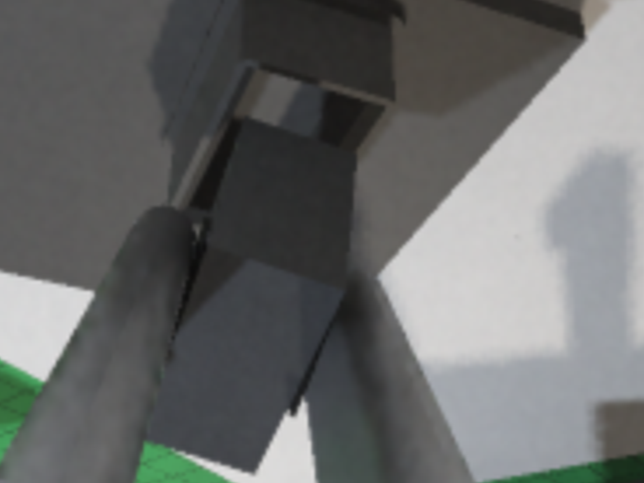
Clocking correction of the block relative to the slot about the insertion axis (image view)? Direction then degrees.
CW 4 deg
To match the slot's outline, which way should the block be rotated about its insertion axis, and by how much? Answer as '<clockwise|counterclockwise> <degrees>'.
clockwise 4
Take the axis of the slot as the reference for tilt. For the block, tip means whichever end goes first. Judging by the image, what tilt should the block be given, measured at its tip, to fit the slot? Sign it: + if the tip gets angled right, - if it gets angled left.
-5°
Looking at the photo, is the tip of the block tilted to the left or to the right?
To the right.
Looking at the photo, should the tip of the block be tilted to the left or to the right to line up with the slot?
To the left.
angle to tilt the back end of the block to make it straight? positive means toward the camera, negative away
-21°
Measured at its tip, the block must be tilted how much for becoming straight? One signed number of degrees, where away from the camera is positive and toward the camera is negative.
-21°
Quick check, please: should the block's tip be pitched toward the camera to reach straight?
Yes
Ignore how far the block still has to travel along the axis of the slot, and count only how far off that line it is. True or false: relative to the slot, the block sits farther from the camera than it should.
False
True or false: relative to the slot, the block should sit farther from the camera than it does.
True
